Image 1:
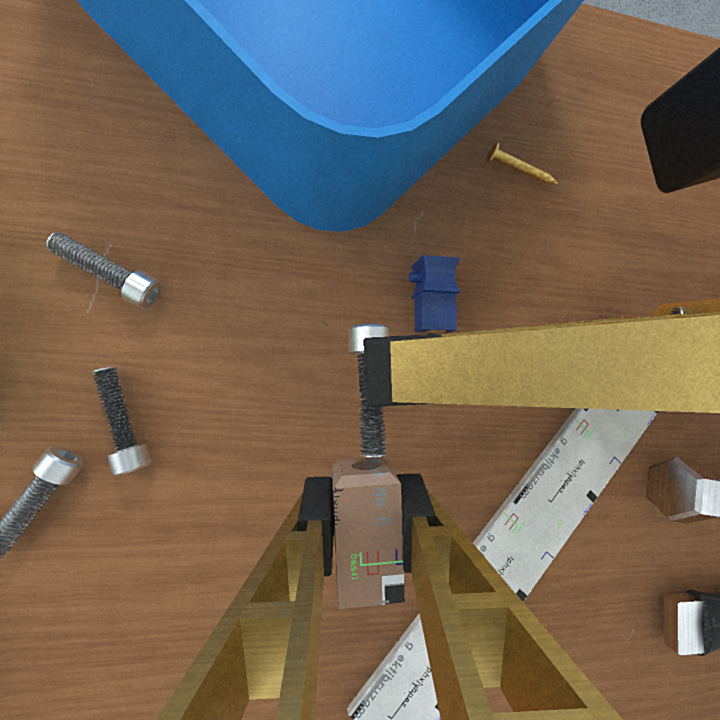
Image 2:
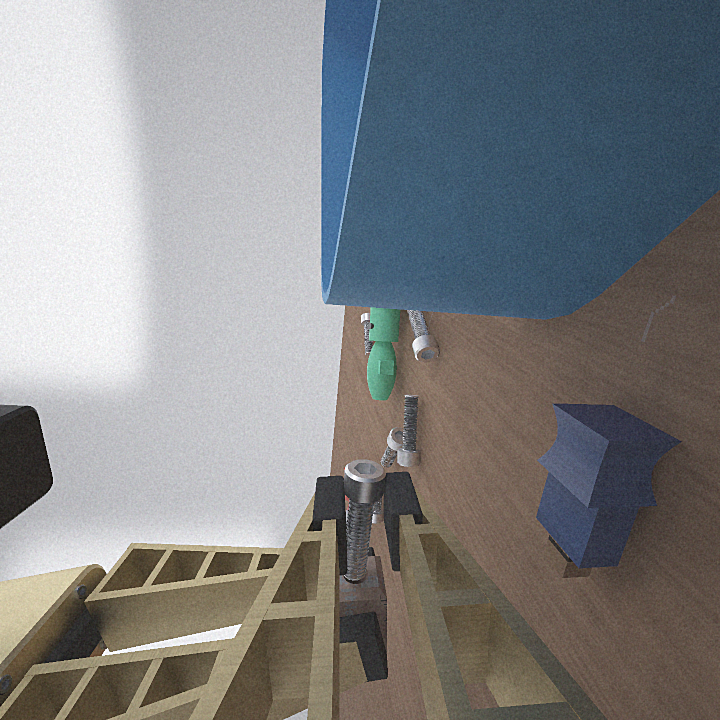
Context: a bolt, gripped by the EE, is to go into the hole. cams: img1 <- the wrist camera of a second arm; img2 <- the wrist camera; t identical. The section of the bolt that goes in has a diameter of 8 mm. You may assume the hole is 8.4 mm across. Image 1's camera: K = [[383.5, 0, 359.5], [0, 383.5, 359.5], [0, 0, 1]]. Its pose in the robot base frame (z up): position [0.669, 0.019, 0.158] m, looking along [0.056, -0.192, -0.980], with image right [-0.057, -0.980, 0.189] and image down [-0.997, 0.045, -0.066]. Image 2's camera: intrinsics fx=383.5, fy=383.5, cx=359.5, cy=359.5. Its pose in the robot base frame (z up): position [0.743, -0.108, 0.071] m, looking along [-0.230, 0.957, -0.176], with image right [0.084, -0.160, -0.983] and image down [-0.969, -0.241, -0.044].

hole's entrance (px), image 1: (365, 465)
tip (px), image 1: (373, 455)
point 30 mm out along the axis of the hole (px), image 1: (362, 362)
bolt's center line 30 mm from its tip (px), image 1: (369, 352)
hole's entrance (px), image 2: (355, 573)
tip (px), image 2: (353, 571)
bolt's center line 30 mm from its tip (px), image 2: (363, 490)
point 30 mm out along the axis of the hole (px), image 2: (354, 494)
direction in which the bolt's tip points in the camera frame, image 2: [-0.10, 0.96, 0.25]
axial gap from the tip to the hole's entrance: 3.1 mm
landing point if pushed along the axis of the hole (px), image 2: (353, 579)
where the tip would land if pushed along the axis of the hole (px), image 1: (373, 465)
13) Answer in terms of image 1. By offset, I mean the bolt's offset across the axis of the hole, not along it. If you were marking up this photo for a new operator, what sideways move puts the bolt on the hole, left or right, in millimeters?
Left, 2.3 mm
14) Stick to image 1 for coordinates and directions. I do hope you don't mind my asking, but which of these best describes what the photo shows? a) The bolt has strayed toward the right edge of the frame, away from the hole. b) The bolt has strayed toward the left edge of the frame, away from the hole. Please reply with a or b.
a
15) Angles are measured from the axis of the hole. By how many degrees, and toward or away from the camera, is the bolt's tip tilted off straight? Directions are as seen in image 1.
6 degrees, toward the camera.
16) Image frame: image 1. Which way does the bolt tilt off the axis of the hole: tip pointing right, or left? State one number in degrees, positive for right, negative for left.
0
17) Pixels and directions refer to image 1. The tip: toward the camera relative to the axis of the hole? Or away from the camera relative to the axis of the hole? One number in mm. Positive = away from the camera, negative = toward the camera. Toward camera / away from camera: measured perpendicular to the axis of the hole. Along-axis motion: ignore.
-0.5
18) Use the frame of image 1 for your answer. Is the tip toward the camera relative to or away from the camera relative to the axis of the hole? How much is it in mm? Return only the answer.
toward, 0.5 mm
